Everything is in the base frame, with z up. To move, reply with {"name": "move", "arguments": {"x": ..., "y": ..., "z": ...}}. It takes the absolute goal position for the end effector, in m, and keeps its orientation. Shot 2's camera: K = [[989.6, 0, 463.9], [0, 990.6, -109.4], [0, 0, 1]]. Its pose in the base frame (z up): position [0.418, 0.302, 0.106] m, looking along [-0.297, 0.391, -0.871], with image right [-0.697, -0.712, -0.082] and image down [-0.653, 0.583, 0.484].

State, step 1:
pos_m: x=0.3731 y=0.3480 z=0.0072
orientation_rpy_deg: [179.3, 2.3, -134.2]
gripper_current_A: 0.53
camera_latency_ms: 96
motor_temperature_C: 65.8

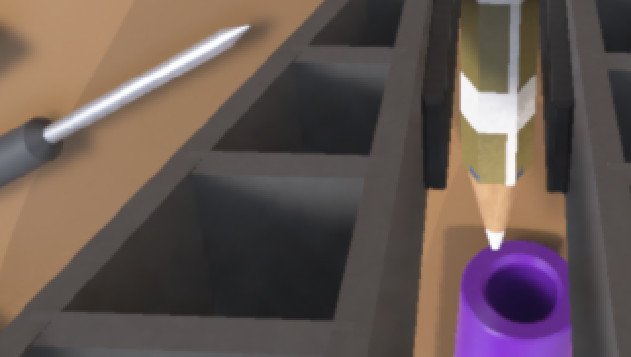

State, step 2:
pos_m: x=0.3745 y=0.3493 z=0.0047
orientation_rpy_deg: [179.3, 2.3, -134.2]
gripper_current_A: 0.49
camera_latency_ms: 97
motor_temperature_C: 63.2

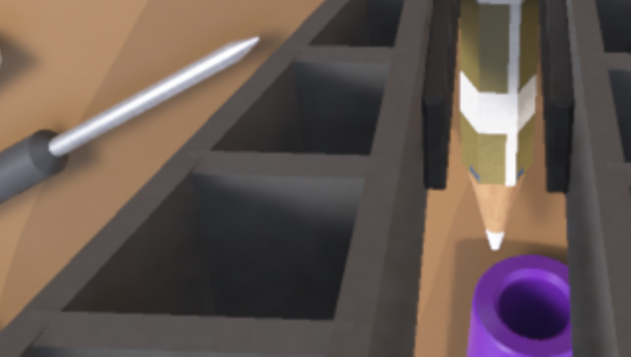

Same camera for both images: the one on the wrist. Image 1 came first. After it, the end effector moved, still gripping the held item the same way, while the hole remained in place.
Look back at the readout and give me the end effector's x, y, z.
x=0.3745 y=0.3493 z=0.0047
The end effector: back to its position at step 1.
{"name": "move", "arguments": {"x": 0.3731, "y": 0.3480, "z": 0.0072}}
